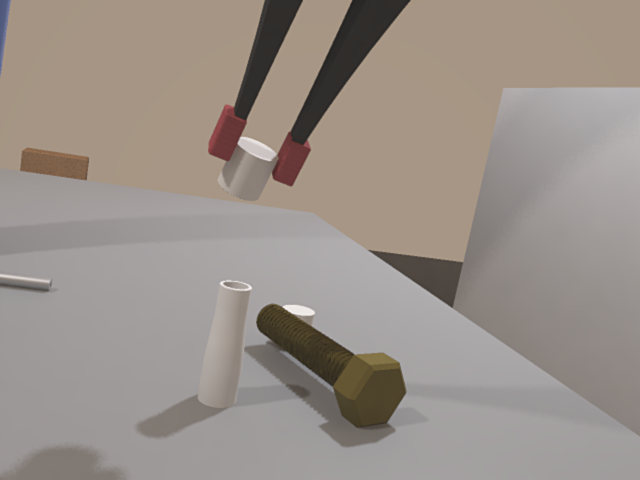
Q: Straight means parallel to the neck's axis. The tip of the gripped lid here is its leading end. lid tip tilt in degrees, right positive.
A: -15
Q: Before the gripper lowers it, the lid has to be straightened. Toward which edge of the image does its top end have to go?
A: Left
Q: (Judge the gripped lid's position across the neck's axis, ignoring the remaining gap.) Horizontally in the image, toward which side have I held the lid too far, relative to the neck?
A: The left.
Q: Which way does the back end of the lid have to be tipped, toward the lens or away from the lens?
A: Away from the lens
